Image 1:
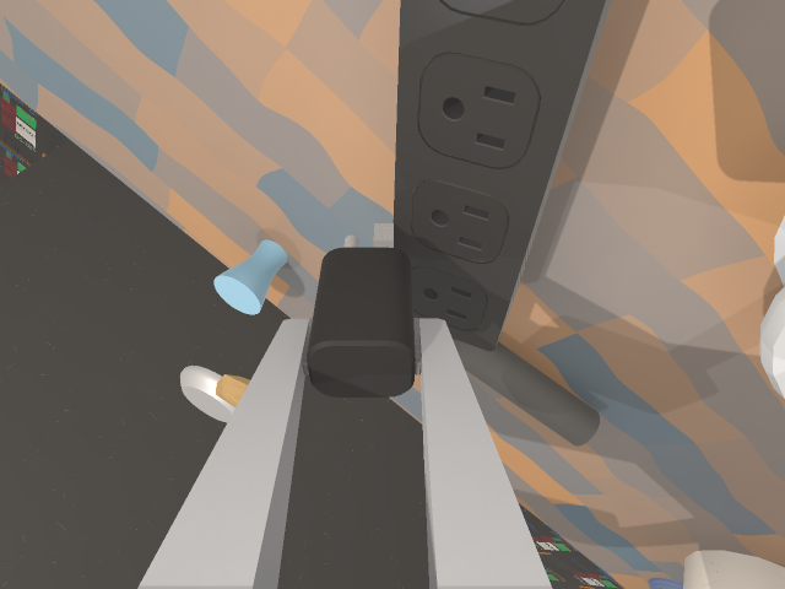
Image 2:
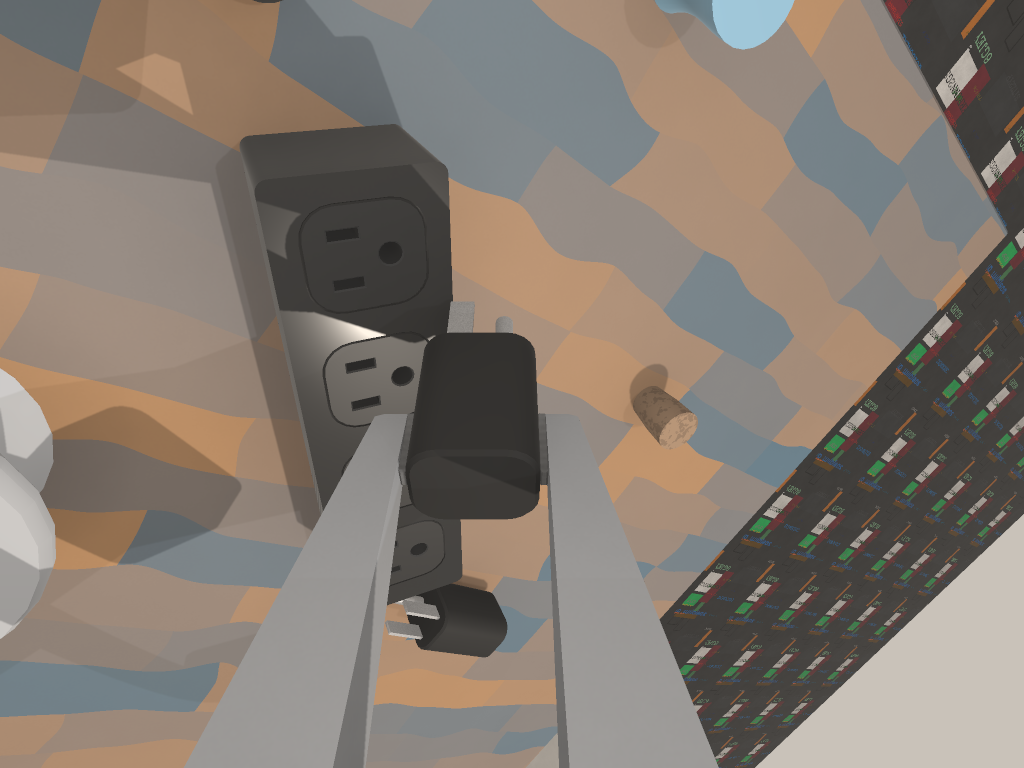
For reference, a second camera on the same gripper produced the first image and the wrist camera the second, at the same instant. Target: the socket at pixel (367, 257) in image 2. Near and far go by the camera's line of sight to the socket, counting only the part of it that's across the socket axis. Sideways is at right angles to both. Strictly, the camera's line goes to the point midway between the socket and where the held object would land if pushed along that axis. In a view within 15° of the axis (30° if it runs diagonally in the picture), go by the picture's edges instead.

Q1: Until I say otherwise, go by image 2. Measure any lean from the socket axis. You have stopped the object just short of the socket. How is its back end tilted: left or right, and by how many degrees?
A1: Left, 24°
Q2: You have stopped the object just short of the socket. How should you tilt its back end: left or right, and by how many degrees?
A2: Right, 24°
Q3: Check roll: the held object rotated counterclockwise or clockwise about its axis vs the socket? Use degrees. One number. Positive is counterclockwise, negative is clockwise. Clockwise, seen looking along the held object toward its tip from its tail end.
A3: 3
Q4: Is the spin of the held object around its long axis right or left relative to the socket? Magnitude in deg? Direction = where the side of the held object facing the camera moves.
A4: left, 3 degrees
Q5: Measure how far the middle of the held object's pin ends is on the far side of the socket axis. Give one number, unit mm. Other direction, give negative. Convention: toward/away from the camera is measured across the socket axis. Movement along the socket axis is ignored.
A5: 32.9
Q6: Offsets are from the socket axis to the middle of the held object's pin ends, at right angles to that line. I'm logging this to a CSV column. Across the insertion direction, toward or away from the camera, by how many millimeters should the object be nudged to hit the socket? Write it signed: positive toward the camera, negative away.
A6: 32.9
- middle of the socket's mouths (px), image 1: (445, 299)
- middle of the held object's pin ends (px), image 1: (369, 239)
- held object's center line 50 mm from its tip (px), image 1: (362, 351)
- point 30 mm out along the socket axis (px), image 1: (413, 363)
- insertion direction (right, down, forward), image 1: [0.40, -0.69, 0.60]
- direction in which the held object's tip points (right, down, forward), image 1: [0.00, -0.68, 0.73]
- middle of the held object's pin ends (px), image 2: (482, 322)
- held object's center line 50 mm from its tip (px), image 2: (475, 462)
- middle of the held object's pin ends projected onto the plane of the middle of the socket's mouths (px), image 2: (477, 315)
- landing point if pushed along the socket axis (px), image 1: (374, 232)
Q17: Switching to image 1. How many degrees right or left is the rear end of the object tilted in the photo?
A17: 20° right.
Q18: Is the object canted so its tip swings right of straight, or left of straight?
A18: Left
